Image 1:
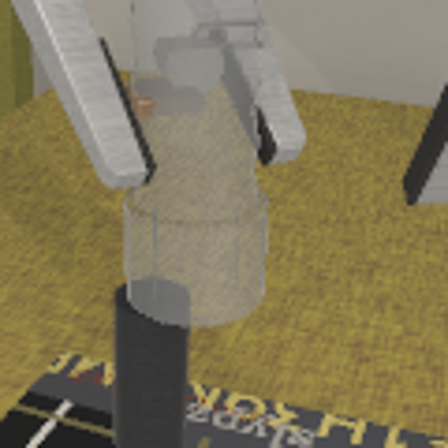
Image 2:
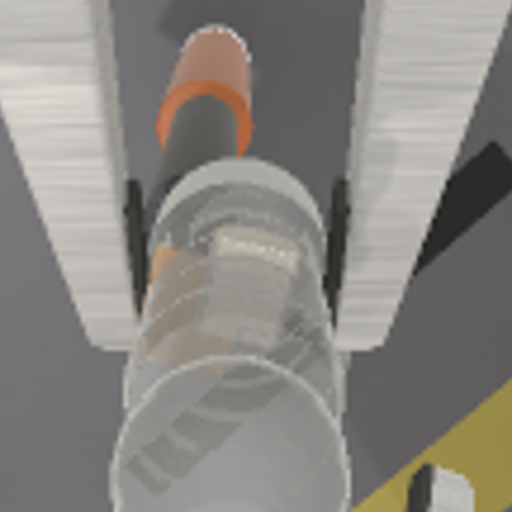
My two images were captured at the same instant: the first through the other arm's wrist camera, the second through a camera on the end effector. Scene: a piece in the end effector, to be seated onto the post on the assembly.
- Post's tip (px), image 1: (152, 296)
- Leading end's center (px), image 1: (195, 293)
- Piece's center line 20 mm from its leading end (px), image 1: (195, 171)
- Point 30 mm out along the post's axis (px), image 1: (153, 111)
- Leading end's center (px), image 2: (239, 239)
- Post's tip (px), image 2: (190, 219)
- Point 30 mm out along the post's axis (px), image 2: (178, 298)
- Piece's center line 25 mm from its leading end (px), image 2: (237, 298)
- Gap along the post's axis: 0.5 mm
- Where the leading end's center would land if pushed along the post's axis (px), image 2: (239, 238)
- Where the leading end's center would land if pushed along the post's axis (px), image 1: (195, 296)

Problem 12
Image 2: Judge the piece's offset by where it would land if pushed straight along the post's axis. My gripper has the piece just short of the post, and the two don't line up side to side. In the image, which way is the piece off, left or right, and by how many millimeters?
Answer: Right, 6.4 mm

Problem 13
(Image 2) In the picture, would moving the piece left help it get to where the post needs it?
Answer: Yes

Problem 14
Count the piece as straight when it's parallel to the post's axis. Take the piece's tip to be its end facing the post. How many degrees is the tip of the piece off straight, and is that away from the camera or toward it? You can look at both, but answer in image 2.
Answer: 2°, away from the camera

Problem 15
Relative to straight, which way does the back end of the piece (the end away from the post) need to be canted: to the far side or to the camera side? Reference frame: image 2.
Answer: Far side

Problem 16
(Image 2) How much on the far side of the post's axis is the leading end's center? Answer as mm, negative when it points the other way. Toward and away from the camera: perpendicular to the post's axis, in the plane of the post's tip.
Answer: +2.1

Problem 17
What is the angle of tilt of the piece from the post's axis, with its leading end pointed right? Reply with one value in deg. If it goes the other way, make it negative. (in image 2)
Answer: +1
